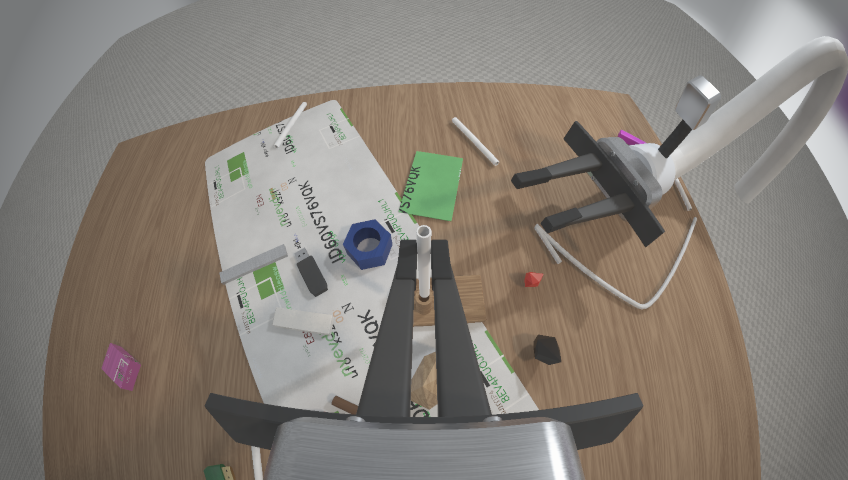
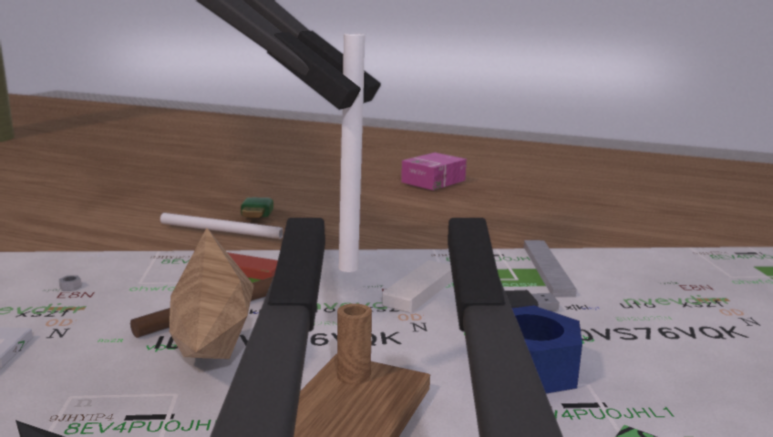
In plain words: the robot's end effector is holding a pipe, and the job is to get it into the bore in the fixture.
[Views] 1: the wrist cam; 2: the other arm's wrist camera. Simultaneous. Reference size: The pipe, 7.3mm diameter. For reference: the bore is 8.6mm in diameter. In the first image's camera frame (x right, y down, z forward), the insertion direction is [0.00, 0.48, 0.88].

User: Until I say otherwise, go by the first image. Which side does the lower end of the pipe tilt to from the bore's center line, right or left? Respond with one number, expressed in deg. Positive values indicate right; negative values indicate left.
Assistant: +1

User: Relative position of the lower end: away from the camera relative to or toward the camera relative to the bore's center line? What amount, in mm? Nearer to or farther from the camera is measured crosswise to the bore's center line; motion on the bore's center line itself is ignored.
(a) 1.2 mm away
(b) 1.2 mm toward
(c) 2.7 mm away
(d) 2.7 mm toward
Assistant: d
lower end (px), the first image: [424, 292]
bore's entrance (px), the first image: [424, 296]
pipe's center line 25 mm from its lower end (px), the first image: [424, 279]
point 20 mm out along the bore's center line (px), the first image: [424, 287]
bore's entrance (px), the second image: [354, 310]
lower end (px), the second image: [348, 268]
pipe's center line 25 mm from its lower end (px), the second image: [350, 205]
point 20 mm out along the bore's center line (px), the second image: [355, 262]
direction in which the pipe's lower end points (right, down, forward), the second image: [-0.04, 0.95, 0.30]
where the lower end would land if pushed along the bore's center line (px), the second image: [348, 309]
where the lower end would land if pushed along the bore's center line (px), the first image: [424, 300]

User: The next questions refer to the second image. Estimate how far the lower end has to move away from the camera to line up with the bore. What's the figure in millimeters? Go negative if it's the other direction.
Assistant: -1.0
